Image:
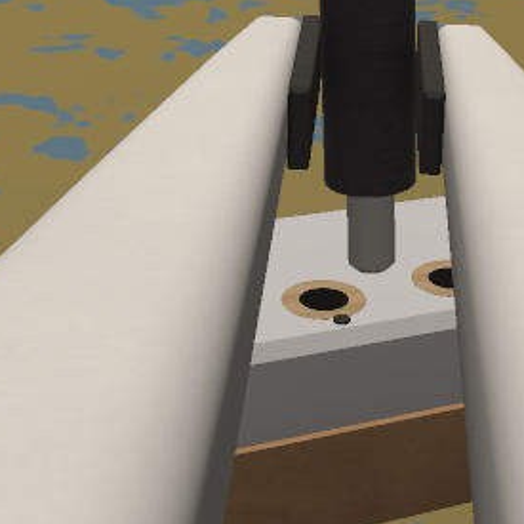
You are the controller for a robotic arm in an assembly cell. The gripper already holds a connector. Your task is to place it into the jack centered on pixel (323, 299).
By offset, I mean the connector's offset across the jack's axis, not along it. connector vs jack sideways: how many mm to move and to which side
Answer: 5.6 mm, left

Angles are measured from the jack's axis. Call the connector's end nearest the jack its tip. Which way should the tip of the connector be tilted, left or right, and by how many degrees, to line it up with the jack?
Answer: Left, 3 degrees

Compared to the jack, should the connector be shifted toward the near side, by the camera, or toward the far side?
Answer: Toward the far side, 5.3 mm.

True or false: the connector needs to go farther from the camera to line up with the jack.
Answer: True

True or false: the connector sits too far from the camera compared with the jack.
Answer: False
